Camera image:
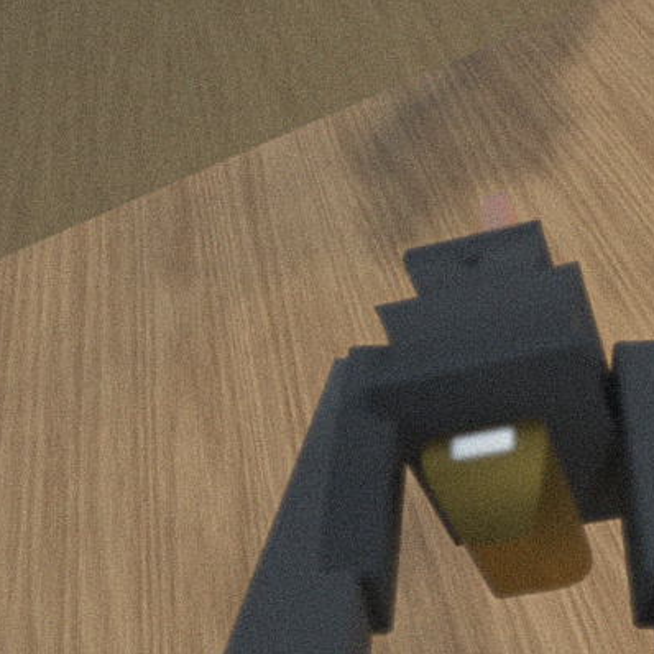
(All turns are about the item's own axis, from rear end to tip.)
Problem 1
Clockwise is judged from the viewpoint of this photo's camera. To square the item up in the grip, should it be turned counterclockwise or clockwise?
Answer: Clockwise

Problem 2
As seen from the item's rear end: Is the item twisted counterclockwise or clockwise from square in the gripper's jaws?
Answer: Counterclockwise

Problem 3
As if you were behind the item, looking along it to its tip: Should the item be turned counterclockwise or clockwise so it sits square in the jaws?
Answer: Clockwise

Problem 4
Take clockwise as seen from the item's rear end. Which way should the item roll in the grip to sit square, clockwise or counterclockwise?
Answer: Clockwise
